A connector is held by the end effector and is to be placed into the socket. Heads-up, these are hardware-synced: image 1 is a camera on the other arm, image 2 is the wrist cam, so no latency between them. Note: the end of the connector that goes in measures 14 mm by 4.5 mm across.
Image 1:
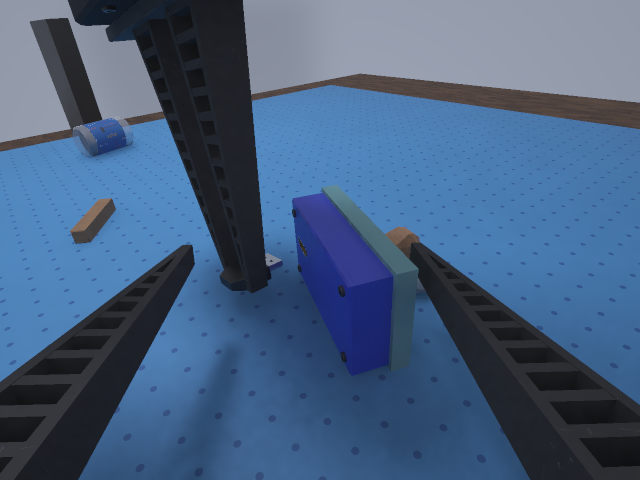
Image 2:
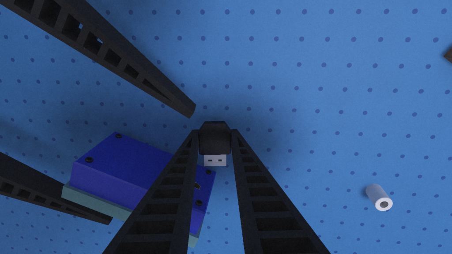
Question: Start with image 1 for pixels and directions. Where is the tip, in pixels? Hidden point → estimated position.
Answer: (275, 260)
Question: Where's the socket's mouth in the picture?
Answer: (302, 247)
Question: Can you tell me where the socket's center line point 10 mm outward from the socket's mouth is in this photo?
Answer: (283, 252)
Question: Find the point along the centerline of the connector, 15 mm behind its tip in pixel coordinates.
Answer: (251, 271)
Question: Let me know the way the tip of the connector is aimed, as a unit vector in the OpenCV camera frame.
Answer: [0.77, -0.35, 0.53]
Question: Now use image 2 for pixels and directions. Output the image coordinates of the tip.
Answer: (215, 164)
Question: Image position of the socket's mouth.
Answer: (189, 182)
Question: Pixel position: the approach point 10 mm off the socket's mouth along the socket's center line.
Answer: (194, 170)
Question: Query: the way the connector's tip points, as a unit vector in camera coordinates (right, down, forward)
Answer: [-0.01, 0.93, 0.38]
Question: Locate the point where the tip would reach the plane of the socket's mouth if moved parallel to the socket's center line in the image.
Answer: (208, 179)
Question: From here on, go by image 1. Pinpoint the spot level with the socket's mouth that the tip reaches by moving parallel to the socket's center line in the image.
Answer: (298, 255)
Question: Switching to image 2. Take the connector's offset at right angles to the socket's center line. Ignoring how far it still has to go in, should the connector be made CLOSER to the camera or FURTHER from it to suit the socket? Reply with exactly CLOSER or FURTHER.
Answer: CLOSER
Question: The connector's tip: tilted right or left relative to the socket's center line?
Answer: right
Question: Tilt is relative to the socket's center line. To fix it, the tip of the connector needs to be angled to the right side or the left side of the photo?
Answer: It needs to be angled to the left side.
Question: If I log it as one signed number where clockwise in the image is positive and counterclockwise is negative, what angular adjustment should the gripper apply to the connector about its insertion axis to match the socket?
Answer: 9°
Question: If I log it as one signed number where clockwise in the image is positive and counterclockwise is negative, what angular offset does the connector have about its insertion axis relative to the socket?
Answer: -9°
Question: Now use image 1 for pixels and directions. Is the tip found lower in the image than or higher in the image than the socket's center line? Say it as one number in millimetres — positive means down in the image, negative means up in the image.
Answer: 3.2
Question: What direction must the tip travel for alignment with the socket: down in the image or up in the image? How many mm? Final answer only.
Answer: 3.2 mm up
